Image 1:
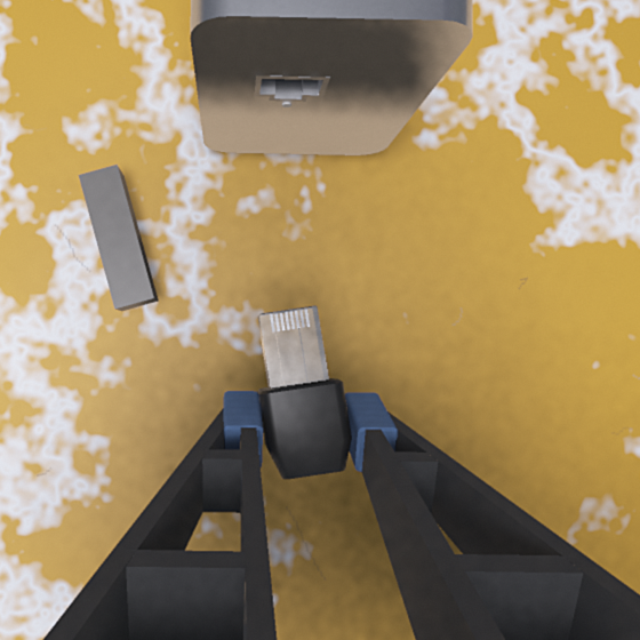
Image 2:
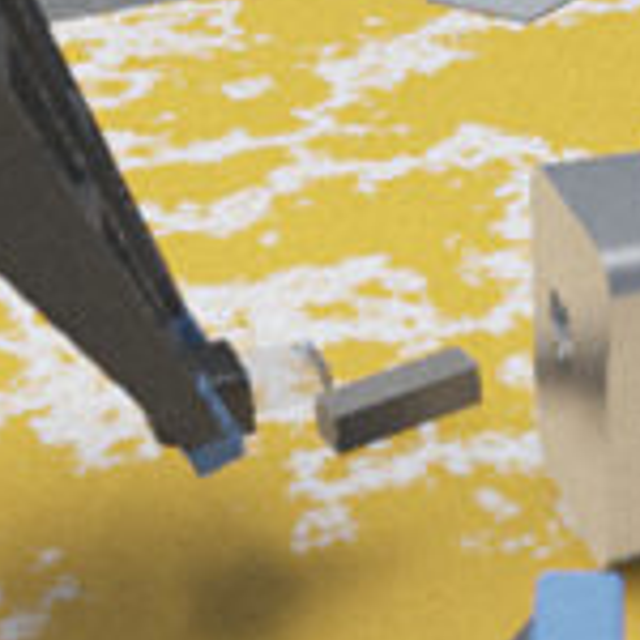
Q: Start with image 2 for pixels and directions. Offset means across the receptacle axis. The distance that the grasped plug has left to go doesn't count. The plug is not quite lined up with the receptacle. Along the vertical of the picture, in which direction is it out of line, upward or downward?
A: Downward

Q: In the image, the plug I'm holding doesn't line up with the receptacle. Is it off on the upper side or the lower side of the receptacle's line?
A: lower

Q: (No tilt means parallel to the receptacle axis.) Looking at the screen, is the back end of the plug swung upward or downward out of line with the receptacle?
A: downward

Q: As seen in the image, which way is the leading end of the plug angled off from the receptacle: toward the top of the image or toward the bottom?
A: top

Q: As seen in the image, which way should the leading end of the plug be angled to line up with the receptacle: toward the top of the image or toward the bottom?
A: bottom

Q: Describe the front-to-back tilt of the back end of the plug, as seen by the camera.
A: Leaning toward the camera

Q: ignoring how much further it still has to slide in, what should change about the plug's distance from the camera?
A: make it closer

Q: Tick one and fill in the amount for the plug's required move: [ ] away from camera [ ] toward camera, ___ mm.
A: Toward camera, 0.9 mm
